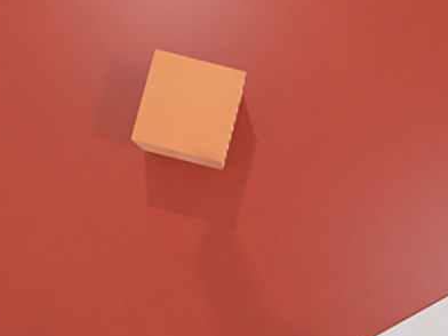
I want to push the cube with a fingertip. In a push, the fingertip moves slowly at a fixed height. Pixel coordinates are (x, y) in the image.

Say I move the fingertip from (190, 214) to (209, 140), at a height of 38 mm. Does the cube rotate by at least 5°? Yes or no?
Yes

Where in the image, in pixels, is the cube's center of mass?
(191, 113)

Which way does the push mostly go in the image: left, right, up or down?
up
